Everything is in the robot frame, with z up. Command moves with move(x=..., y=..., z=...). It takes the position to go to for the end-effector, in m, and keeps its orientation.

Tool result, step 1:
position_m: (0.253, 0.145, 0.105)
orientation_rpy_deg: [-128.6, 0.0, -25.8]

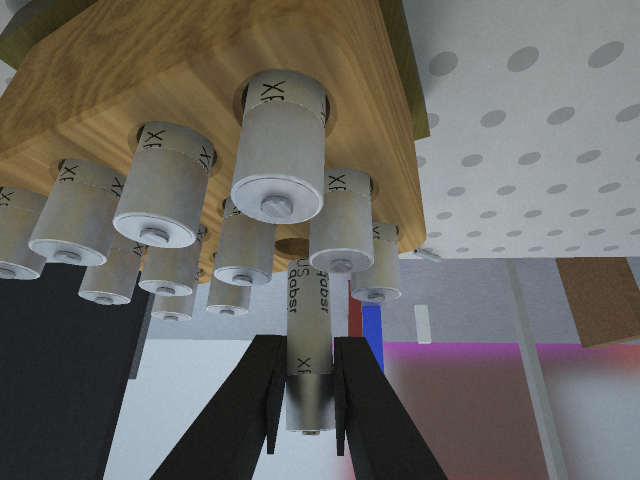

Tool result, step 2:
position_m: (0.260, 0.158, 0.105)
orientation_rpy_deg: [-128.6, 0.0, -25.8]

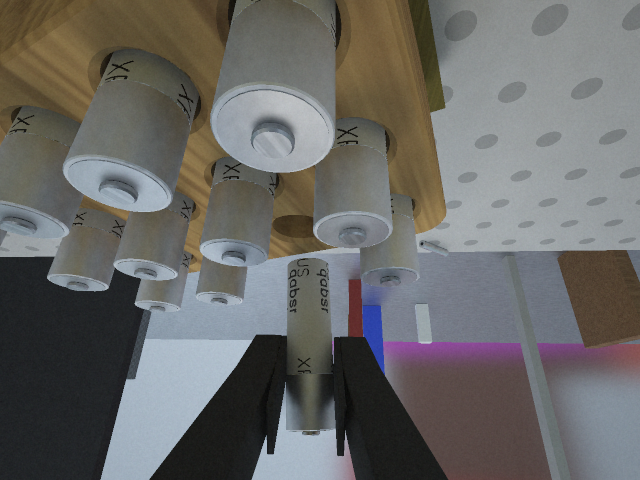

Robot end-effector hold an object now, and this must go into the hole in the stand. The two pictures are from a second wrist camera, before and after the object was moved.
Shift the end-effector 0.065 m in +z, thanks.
move(x=0.260, y=0.158, z=0.170)
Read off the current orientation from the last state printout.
[-128.6, 0.0, -25.8]
